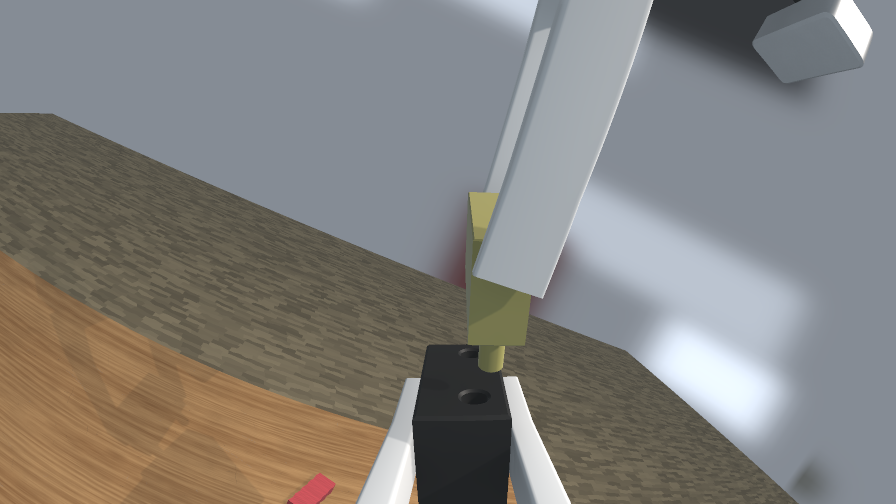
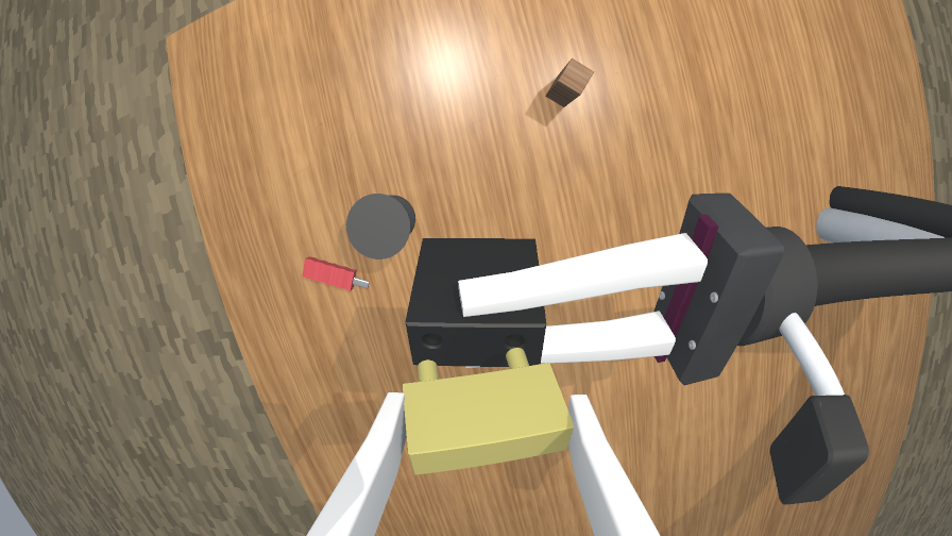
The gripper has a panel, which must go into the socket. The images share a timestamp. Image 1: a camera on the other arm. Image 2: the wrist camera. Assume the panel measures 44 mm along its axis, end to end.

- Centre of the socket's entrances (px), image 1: (472, 372)
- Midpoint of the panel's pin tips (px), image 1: (487, 335)
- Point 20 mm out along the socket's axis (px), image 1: (472, 319)
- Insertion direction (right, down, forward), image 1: [0.02, 0.99, 0.15]
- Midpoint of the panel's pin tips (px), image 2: (471, 359)
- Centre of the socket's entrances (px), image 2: (473, 341)
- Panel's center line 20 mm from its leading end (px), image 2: (480, 398)
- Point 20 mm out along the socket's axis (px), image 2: (471, 379)
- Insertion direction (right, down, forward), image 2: [0.03, -0.63, 0.77]
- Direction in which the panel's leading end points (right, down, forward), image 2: [-0.17, -0.58, 0.79]
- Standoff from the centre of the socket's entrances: 13.8 mm
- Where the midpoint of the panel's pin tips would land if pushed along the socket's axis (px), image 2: (472, 334)
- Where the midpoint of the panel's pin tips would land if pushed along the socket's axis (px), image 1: (486, 371)

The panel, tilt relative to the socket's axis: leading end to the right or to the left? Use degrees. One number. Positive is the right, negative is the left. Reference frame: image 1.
-3

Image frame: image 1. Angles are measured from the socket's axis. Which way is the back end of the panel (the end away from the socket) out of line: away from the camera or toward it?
Toward it

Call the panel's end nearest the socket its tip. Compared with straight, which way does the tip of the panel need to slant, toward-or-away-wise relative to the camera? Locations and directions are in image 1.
Toward the camera

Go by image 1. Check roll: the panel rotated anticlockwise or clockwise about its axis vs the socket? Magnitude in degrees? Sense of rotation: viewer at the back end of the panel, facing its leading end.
0°

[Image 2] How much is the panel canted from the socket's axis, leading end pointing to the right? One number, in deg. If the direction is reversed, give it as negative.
-11

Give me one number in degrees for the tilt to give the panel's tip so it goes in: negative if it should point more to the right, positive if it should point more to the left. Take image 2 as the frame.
-11°

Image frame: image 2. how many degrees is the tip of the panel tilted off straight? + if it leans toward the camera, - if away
-3°

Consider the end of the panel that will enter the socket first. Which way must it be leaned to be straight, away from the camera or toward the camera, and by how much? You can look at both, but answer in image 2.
Toward the camera, 3°
